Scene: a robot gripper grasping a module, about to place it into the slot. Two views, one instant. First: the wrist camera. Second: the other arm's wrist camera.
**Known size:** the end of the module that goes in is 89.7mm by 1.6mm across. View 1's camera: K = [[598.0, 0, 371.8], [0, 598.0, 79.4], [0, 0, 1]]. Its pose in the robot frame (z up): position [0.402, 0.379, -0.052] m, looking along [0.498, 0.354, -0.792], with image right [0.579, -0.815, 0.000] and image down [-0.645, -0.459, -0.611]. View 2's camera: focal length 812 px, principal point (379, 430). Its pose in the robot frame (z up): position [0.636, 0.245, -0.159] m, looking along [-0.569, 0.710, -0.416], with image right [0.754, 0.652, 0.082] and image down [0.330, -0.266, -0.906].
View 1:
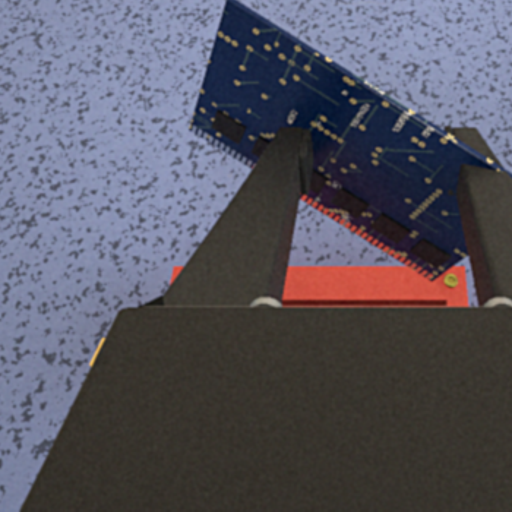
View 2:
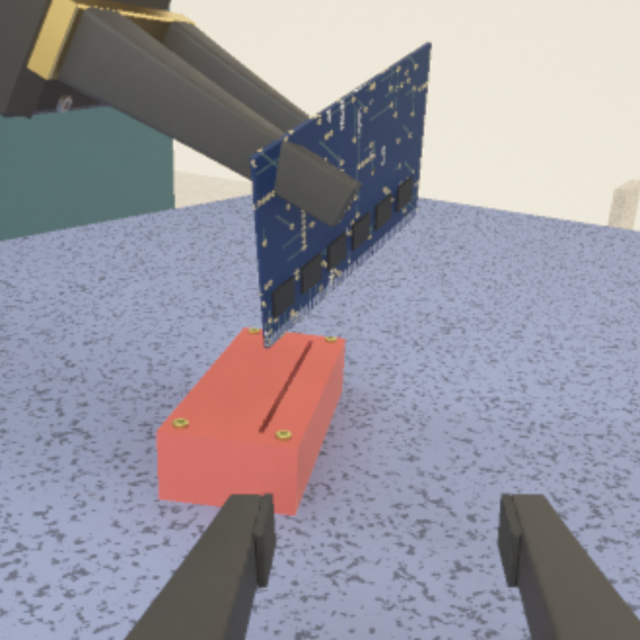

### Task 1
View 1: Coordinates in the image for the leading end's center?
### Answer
(311, 204)
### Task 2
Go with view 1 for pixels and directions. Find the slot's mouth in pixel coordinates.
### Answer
(317, 302)
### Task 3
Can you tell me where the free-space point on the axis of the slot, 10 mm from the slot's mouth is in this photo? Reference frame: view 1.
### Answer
(314, 293)
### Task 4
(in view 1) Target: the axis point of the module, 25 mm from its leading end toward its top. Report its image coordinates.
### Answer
(338, 167)
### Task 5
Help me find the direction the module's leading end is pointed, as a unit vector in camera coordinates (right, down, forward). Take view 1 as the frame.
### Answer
[-0.37, 0.57, 0.73]
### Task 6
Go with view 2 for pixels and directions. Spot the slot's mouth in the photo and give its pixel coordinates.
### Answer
(289, 379)
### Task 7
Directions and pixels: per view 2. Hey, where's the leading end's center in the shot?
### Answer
(347, 275)
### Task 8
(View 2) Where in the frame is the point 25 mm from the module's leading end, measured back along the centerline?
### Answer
(349, 208)
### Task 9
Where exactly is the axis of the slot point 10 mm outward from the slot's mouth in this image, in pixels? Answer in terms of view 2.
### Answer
(290, 353)
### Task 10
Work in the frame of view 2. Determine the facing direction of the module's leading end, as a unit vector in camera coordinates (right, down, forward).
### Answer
[-0.05, 0.69, 0.72]
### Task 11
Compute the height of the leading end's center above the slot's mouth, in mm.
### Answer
39
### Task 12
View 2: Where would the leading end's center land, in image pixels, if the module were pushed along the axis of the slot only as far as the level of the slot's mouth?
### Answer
(340, 385)
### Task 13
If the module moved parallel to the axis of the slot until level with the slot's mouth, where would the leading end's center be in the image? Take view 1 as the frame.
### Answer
(320, 252)
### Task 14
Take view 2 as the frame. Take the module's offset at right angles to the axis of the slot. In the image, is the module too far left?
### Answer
No
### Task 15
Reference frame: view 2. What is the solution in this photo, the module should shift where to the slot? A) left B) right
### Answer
A
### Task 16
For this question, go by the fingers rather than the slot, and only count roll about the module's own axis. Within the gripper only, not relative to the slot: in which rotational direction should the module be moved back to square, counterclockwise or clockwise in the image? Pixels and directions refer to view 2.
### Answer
Counterclockwise
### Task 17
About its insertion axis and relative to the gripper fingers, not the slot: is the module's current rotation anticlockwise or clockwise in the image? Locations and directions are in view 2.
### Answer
clockwise
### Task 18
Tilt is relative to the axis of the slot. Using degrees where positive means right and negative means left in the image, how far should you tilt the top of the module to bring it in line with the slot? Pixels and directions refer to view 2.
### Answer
3°
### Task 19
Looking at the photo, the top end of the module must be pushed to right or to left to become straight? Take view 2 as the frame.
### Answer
right
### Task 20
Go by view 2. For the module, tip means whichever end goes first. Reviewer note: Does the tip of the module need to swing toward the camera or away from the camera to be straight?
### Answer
The tip needs to swing 22° toward the camera.
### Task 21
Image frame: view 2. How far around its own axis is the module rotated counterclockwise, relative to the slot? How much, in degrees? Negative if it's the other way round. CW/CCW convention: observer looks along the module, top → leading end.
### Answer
-24
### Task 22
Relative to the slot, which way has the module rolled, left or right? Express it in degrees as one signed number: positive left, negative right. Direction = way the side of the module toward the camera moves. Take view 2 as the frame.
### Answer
24
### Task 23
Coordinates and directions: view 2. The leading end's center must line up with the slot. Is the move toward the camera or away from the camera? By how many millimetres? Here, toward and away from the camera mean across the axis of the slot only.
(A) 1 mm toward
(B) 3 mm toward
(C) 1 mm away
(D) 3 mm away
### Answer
D
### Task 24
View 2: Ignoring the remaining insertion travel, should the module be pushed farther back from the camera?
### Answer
Yes.
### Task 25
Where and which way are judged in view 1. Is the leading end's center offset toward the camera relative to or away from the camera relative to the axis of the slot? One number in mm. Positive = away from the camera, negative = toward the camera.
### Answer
17
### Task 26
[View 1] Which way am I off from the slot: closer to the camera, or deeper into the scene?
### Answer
Deeper into the scene.
